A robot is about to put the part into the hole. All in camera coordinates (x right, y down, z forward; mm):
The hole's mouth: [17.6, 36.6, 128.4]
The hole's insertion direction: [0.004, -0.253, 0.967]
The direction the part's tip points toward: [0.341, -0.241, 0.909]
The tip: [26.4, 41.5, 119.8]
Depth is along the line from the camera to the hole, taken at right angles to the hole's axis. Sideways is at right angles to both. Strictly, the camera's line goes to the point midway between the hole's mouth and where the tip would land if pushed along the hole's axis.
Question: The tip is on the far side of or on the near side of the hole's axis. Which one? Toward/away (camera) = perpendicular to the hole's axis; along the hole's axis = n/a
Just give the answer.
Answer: Far side

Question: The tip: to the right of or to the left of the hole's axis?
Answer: Right

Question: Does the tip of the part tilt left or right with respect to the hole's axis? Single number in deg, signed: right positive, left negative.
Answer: 19
